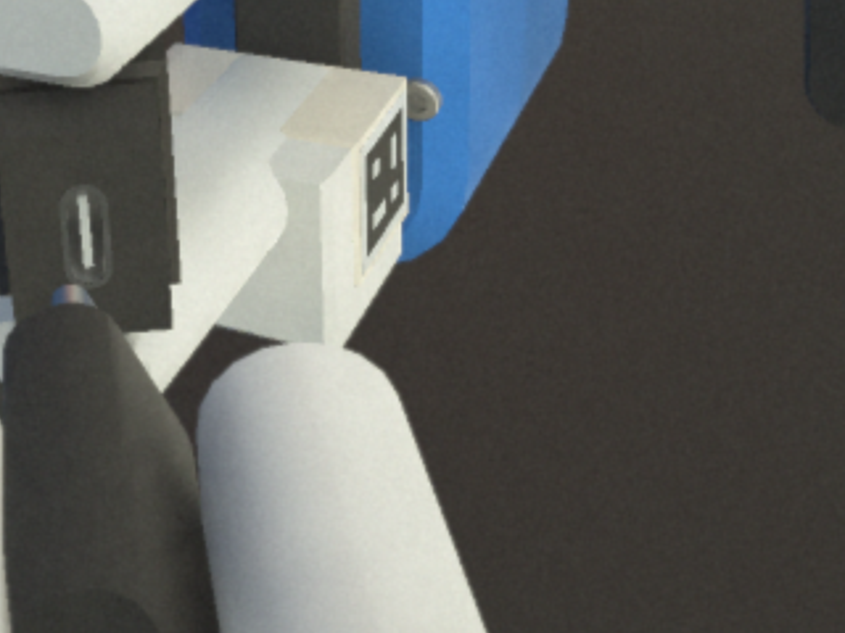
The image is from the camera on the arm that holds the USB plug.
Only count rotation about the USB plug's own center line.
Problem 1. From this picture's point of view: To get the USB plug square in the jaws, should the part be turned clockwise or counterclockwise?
Clockwise
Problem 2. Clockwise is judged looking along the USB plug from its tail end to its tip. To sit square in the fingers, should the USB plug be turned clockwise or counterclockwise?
Clockwise
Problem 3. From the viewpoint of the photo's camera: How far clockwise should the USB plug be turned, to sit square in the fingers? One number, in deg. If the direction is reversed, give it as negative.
+24.4
